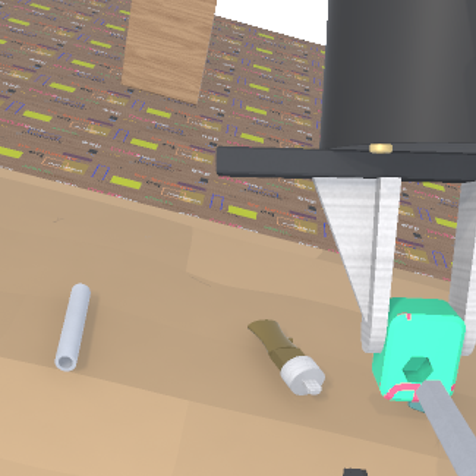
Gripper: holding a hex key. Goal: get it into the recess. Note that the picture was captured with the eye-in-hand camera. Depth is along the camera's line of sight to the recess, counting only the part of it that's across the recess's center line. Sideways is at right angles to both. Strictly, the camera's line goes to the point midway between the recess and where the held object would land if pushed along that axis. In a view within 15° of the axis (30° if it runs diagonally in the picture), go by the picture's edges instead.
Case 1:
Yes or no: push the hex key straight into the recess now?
Yes. It's lined up and straight, so guide it straight in.
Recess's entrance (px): [417, 369]
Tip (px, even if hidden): [430, 391]
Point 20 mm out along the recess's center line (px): [435, 400]

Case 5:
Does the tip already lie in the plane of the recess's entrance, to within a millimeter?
No
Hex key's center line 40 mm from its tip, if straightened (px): [475, 471]
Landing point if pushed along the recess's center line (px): [417, 369]
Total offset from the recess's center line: 0 mm
